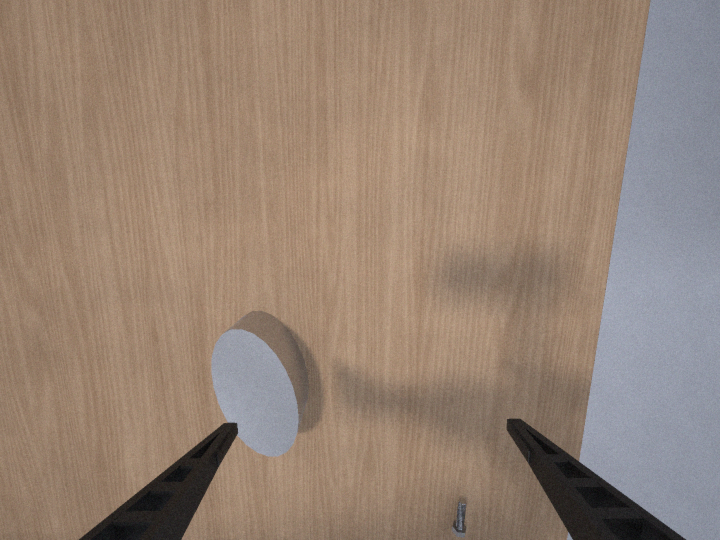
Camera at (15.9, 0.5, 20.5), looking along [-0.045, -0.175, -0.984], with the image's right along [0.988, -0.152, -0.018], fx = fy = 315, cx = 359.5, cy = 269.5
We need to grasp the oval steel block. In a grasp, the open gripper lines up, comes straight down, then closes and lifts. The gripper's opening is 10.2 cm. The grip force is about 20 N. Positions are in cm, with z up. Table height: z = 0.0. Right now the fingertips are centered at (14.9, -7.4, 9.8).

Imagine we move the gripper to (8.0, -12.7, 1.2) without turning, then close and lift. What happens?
It slips out of the fingers as they lift.

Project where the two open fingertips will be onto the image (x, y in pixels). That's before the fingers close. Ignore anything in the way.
(205, 423) and (353, 421)

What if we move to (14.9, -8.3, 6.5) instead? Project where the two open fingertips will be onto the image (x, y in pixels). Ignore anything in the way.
(268, 399) and (478, 396)

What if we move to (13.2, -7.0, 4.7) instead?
(242, 361) and (432, 357)

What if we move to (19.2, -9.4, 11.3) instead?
(353, 492) and (657, 489)

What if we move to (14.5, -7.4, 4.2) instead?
(269, 361) and (453, 357)

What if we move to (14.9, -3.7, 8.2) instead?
(233, 321) and (482, 316)

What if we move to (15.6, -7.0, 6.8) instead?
(273, 376) and (491, 372)

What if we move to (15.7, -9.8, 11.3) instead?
(257, 515) and (554, 512)
